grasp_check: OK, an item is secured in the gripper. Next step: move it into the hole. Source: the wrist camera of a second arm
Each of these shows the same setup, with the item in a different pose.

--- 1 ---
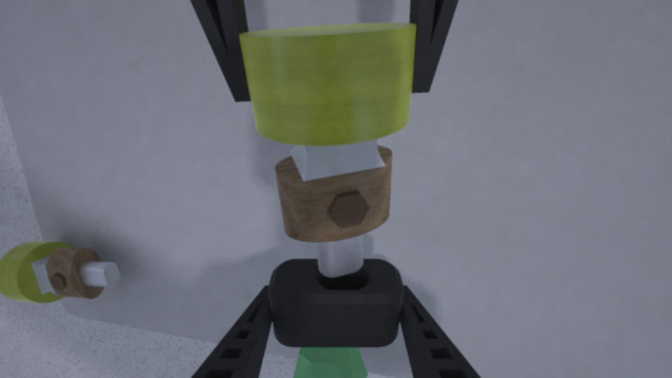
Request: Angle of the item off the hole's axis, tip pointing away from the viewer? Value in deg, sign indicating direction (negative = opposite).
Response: 3
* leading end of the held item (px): [341, 265]

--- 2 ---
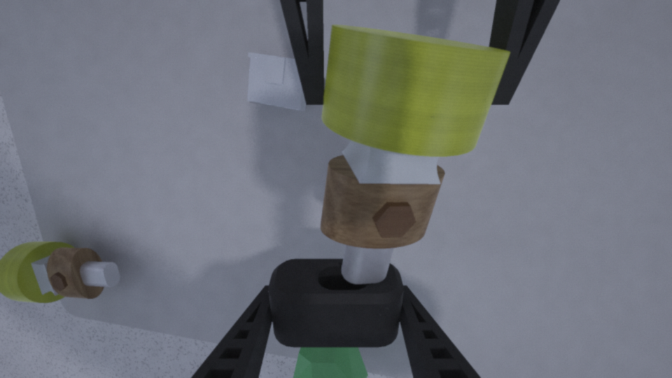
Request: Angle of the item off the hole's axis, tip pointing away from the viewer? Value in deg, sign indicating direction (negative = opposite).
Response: 2
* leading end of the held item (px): [363, 273]

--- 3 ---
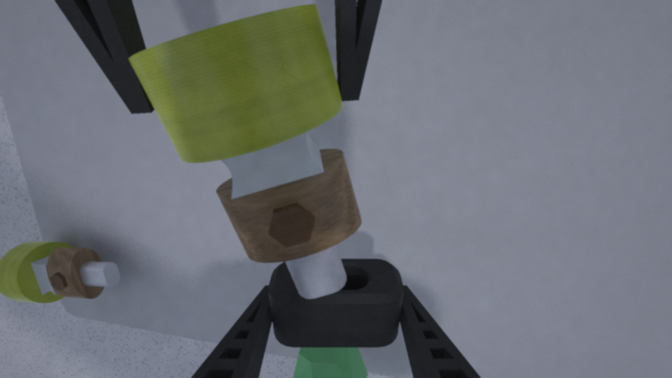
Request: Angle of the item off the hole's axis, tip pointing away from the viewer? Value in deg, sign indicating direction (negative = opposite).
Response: 0
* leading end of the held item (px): [323, 285]

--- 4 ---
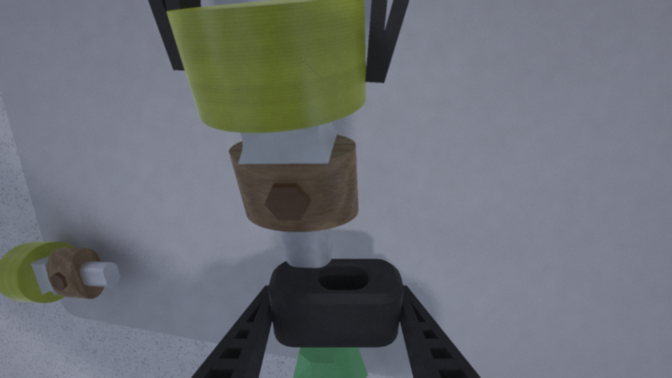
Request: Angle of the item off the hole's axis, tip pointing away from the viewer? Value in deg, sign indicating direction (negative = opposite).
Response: 6
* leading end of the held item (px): [309, 257]

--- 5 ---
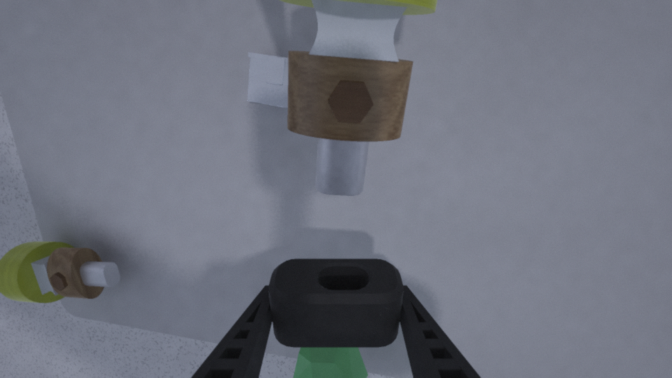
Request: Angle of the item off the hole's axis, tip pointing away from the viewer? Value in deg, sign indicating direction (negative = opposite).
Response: -1
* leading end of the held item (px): [339, 189]

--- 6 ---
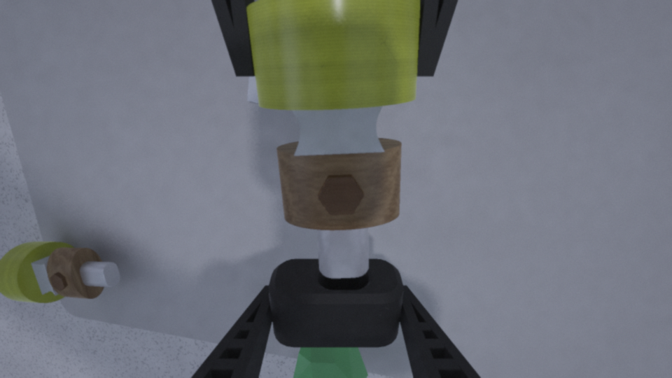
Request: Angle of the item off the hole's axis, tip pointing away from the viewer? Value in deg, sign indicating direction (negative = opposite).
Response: -6
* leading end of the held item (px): [344, 269]

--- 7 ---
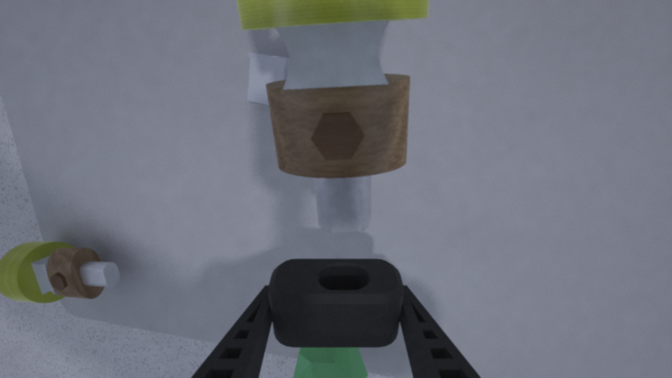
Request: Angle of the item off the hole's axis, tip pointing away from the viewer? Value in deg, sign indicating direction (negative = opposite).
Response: 0
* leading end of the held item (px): [344, 223]

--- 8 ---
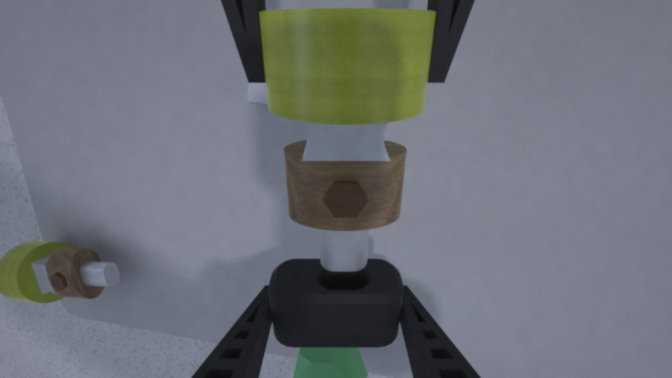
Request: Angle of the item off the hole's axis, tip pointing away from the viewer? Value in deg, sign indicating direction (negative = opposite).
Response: 0
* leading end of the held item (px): [343, 262]
